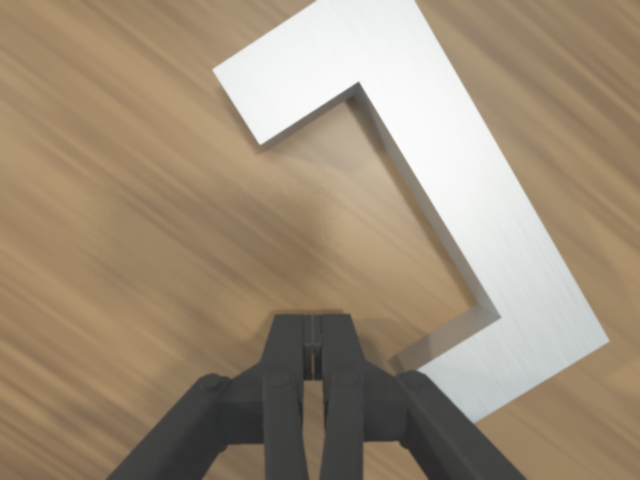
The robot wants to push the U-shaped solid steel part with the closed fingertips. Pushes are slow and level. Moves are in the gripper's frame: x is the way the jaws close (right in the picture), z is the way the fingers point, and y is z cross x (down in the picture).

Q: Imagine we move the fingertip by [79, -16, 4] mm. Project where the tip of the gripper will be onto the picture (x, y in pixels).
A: [575, 274]

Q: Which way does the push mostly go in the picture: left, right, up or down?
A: right

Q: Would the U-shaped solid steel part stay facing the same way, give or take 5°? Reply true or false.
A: false
